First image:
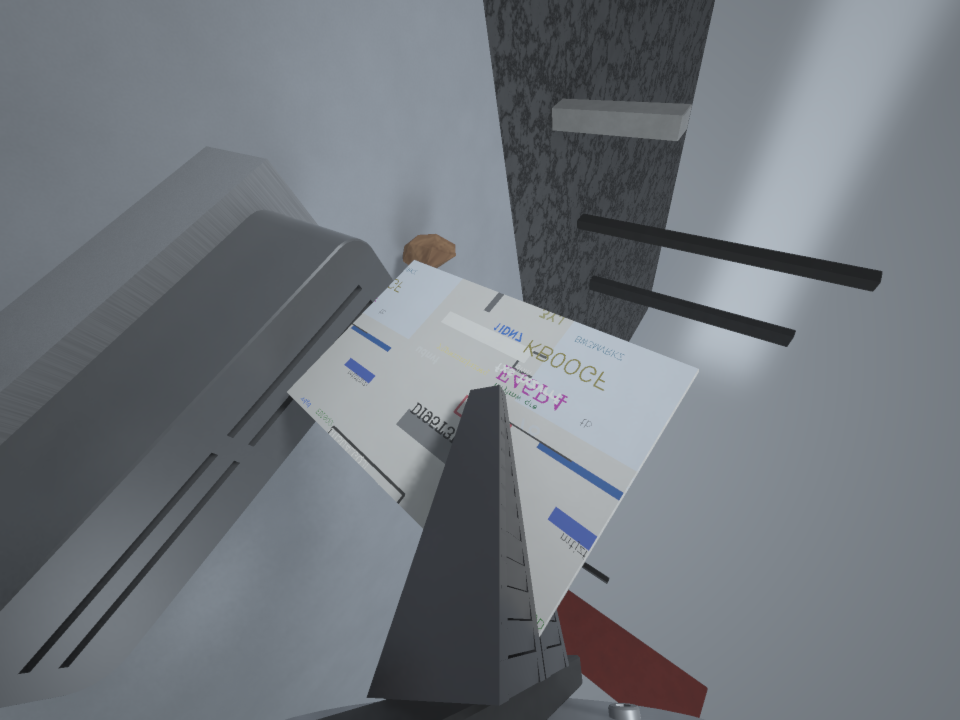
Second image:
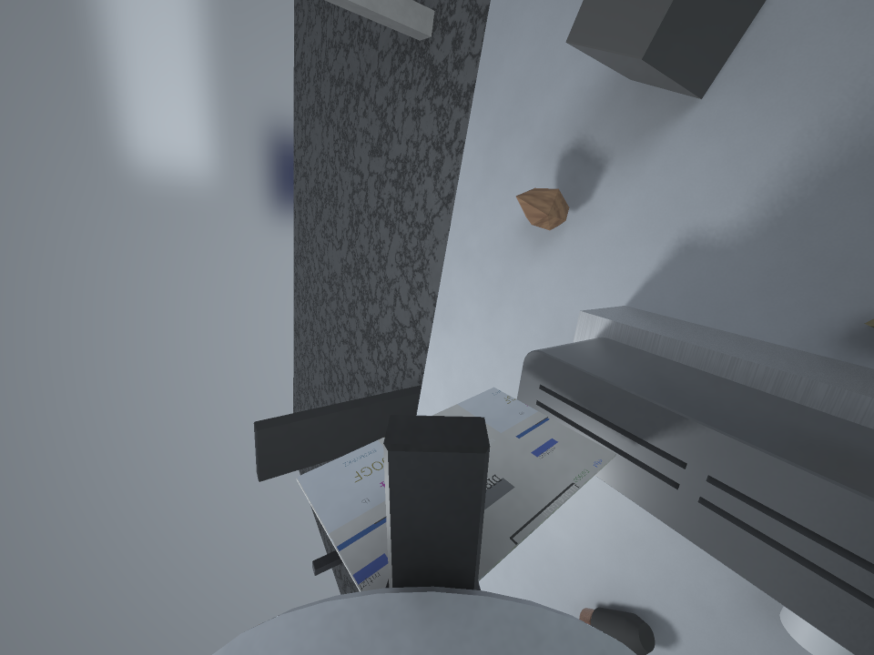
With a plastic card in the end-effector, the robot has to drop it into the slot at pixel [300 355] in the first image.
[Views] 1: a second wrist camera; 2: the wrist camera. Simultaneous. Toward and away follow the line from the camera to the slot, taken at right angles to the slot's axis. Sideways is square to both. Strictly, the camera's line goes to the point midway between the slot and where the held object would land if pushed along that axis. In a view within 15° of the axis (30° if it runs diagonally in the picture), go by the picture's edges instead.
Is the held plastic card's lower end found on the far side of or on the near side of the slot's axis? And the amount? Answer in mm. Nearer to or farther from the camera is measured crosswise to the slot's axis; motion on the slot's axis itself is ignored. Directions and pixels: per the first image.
4.4 mm to the far side

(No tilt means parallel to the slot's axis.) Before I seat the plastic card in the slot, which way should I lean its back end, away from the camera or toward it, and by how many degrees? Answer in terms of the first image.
Away from the camera, by 6 degrees.

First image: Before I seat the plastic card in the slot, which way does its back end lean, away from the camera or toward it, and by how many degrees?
Toward the camera, by 6 degrees.

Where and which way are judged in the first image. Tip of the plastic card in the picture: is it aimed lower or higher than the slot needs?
higher

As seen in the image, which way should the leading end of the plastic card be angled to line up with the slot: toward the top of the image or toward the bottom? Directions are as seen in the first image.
bottom

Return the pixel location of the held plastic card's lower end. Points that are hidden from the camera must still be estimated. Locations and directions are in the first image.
(355, 322)

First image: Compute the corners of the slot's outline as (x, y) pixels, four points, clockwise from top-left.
(358, 284), (361, 289), (233, 437), (227, 434)

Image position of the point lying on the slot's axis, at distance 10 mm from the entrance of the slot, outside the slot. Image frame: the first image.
(321, 368)

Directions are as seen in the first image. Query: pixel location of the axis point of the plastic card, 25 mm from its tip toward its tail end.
(406, 354)

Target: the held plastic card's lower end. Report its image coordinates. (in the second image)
(546, 416)

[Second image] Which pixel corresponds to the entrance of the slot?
(595, 437)

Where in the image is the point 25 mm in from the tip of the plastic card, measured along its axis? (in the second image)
(503, 442)

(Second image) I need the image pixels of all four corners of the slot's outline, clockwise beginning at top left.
(537, 400), (679, 483), (677, 489), (536, 404)

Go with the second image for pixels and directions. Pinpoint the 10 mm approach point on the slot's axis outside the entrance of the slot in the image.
(578, 445)

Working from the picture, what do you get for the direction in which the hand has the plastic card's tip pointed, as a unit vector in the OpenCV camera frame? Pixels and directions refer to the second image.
[0.77, -0.20, 0.60]

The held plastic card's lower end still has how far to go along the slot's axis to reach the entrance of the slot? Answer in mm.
7.1 mm

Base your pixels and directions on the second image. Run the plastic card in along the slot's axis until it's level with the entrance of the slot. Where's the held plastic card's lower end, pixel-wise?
(558, 412)

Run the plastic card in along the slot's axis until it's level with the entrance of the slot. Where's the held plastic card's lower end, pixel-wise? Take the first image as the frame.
(339, 315)
